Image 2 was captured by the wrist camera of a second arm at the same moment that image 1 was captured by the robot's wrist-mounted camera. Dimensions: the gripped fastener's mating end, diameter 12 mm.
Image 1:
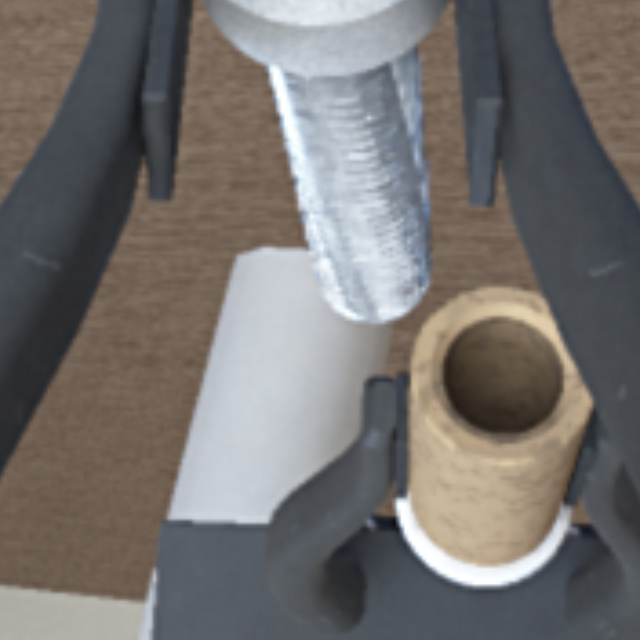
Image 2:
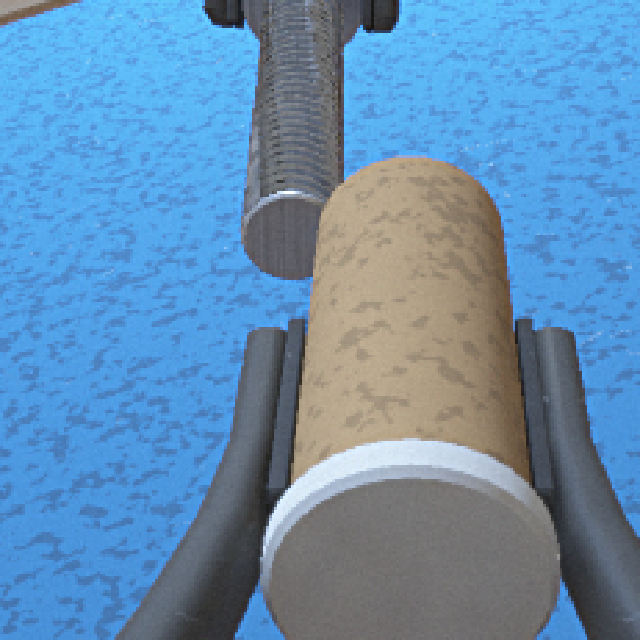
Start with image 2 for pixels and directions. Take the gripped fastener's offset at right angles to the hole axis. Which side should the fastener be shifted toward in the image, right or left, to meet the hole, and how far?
Right, 13 mm
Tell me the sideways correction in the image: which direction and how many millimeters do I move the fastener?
Right, 13 mm
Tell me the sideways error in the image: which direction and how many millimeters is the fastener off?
Left, 13 mm
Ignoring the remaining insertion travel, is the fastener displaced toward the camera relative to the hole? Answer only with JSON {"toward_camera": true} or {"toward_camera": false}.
{"toward_camera": false}
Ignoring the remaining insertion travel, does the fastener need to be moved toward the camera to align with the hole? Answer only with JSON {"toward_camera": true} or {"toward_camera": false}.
{"toward_camera": true}
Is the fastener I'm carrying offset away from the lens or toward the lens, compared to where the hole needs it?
It's offset away from the lens.
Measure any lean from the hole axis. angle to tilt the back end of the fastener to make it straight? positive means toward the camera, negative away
-2°
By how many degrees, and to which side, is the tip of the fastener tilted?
2° to the right
